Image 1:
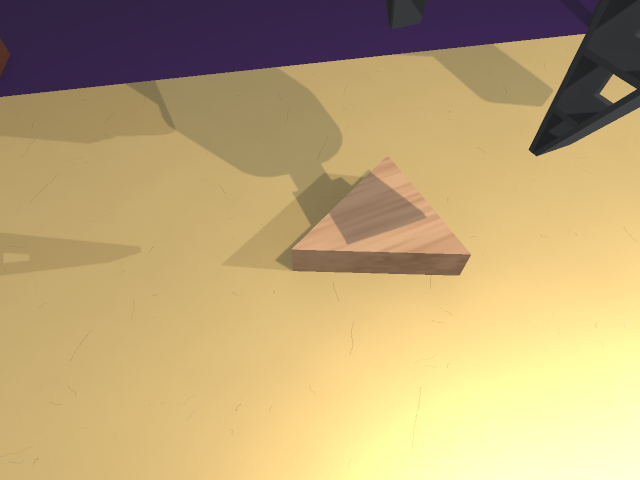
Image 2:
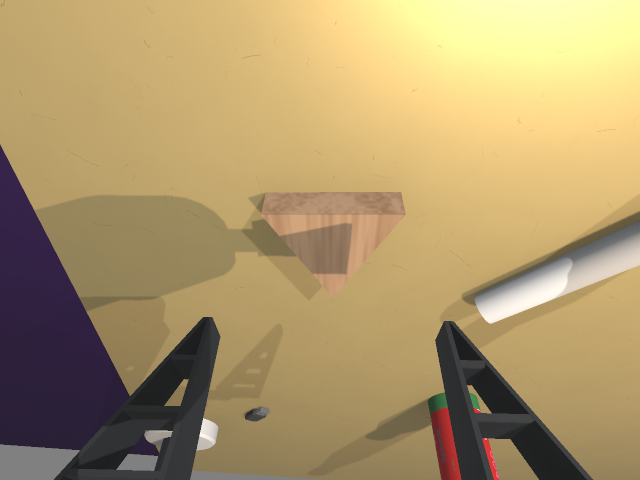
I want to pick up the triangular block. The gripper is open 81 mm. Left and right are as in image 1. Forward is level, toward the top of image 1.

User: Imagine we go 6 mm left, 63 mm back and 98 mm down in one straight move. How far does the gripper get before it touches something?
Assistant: About 76 mm
